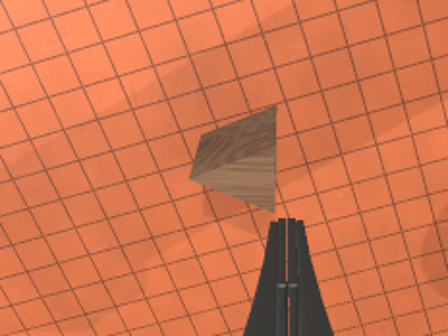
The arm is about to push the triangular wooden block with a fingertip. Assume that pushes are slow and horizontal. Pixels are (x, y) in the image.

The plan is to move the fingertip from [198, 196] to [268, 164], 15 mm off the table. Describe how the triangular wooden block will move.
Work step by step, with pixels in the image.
In the image, it goes mostly right.
The center of mass is at [249, 156]. Projected to the push's height, it's at [249, 151].
The push's line passes below the center of mass.
Pushing right, below the center of mass, turns it counterclockwise.
Answer: It slides, and turns counterclockwise by about 25° (seen from above).
